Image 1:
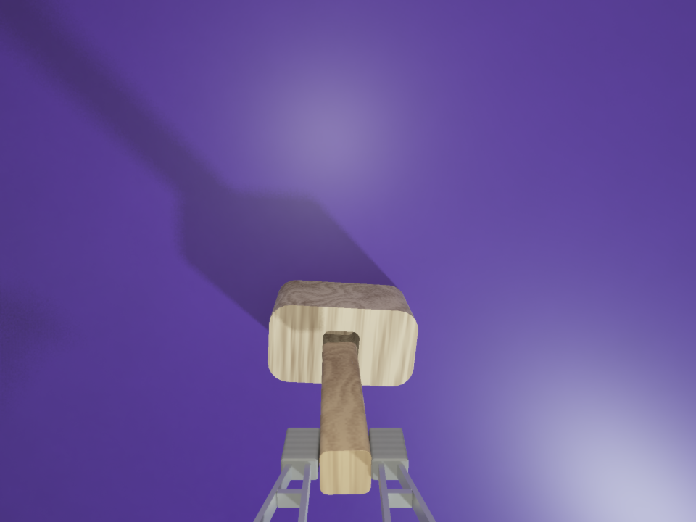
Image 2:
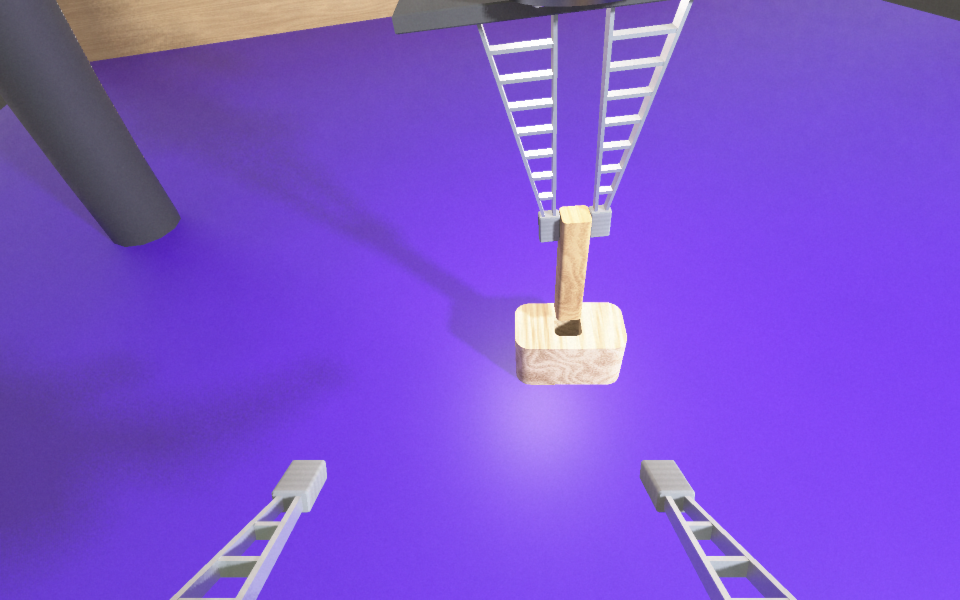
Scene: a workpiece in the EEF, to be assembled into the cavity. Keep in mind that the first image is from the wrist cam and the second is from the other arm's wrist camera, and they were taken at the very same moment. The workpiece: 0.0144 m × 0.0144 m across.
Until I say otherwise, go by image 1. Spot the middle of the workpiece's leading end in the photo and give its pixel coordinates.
(339, 357)
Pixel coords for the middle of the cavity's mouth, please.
(340, 348)
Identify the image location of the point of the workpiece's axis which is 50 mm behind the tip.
(343, 429)
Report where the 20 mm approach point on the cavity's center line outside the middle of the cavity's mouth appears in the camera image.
(341, 369)
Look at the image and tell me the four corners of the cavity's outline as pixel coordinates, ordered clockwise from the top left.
(323, 330), (360, 332), (357, 365), (321, 363)
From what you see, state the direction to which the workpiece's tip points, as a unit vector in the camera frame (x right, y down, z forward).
[-0.03, -0.27, 0.96]
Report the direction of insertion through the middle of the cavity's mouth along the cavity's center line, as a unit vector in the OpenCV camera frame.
[-0.03, -0.27, 0.96]
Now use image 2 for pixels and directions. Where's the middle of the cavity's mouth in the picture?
(567, 325)
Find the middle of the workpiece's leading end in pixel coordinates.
(567, 311)
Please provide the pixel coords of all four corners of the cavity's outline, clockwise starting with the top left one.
(553, 315), (579, 315), (582, 335), (554, 336)
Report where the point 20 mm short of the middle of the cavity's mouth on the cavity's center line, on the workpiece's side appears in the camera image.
(569, 302)
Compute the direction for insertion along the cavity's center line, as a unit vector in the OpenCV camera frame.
[0.07, 0.70, 0.71]
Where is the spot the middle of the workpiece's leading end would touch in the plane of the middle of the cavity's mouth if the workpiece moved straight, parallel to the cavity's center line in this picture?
(566, 324)
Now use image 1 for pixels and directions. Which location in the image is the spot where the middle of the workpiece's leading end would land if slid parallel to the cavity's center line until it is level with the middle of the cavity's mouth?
(338, 345)
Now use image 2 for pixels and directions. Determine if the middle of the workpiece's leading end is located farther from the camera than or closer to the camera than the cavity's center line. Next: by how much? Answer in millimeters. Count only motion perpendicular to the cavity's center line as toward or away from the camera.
farther, 0.9 mm
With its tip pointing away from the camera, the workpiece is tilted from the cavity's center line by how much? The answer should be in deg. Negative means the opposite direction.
0
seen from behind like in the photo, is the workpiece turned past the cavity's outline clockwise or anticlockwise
anticlockwise
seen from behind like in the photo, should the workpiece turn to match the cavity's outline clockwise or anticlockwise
clockwise
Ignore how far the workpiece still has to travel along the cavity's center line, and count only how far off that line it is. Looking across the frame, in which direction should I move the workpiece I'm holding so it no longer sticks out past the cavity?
To the right.
